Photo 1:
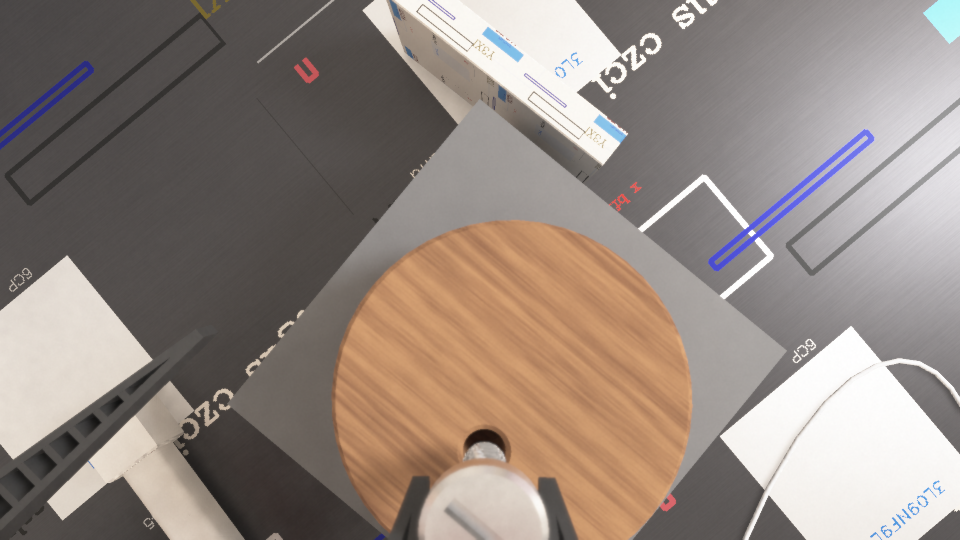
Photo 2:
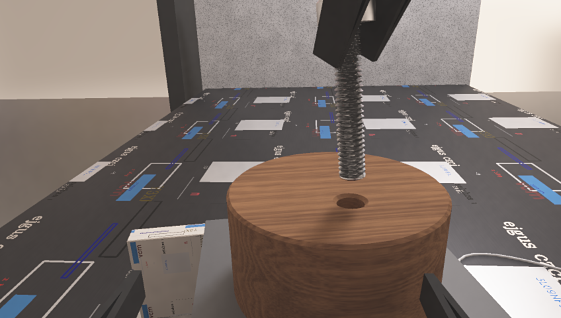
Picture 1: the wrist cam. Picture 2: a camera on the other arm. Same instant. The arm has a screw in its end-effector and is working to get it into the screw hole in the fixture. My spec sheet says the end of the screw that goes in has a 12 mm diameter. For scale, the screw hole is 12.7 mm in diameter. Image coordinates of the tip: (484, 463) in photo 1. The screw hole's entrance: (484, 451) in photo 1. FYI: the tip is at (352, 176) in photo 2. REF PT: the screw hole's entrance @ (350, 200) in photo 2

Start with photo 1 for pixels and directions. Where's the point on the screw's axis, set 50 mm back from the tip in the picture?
(483, 503)

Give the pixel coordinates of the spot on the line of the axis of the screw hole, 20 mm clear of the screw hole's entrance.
(484, 469)

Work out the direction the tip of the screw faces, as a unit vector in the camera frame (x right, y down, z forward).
[0.01, 0.11, 0.99]

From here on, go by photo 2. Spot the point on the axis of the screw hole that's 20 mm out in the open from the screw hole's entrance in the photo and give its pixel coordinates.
(352, 159)

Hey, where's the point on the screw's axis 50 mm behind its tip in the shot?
(347, 60)

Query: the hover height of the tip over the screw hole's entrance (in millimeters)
11.9 mm

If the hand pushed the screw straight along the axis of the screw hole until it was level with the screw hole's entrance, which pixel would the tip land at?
(351, 200)

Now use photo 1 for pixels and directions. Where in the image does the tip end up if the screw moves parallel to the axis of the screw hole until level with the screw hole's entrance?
(484, 452)

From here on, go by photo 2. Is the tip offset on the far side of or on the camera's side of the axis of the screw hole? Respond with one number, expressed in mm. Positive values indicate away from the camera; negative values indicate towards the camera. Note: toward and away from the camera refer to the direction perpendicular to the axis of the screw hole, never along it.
-0.2

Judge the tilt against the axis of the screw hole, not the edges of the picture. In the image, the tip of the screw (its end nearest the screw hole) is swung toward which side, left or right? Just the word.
right

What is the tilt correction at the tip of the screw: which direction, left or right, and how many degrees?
Left, 4.1°

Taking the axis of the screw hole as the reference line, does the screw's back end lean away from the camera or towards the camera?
away

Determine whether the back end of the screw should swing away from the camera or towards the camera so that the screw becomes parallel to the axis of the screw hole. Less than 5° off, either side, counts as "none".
none
